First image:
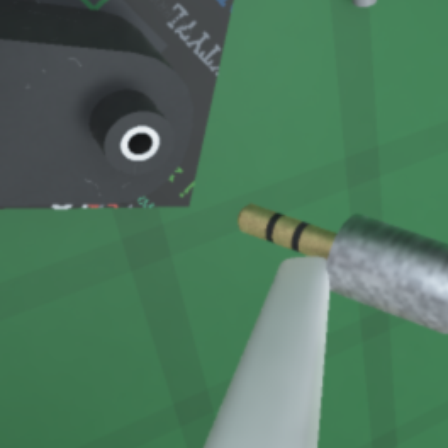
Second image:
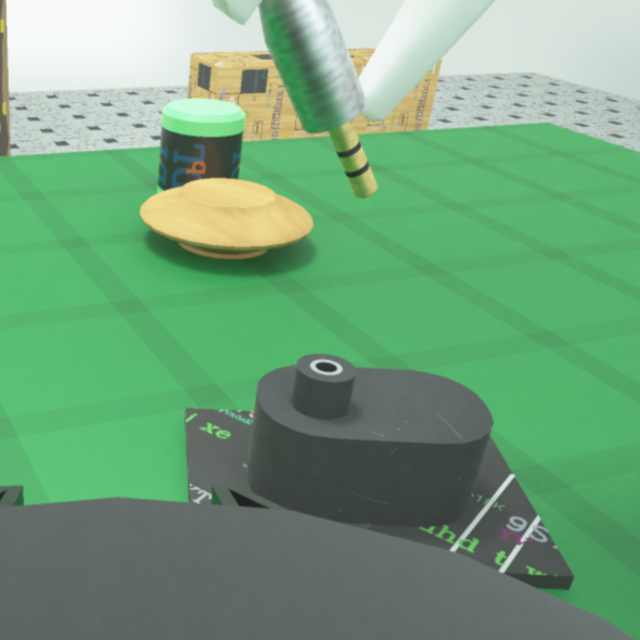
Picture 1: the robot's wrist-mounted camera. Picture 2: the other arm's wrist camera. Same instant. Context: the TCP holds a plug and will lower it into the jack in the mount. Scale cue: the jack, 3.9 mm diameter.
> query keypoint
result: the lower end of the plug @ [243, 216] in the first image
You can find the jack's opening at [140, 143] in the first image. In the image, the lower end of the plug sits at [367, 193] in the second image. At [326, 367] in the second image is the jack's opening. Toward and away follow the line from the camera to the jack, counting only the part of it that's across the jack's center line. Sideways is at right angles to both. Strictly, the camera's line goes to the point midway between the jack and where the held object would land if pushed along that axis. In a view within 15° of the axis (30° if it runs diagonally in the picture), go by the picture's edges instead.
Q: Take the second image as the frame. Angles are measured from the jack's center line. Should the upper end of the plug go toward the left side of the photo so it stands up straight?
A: No

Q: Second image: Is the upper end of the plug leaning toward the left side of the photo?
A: Yes

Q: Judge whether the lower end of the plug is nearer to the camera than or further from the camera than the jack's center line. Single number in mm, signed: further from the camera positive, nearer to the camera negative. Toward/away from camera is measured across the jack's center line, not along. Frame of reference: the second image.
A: -7.4

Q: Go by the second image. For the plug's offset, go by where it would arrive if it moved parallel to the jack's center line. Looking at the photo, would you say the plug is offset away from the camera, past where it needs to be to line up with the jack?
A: No

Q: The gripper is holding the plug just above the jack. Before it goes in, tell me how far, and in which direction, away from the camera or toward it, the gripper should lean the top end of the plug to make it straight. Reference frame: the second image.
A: 18 degrees, away from the camera
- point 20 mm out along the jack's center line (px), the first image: [187, 212]
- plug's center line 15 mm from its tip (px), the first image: [354, 255]
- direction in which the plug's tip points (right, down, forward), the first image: [-0.90, -0.30, 0.31]
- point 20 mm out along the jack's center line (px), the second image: [345, 260]
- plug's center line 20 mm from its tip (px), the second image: [318, 75]
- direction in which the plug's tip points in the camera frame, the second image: [0.48, 0.68, 0.55]
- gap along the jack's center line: 33.7 mm
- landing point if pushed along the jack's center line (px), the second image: [331, 388]
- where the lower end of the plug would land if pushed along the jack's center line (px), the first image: [151, 96]

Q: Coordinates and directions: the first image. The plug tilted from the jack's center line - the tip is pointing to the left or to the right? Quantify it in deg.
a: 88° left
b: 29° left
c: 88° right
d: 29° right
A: b

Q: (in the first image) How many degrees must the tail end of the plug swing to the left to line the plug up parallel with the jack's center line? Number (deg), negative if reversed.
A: +29
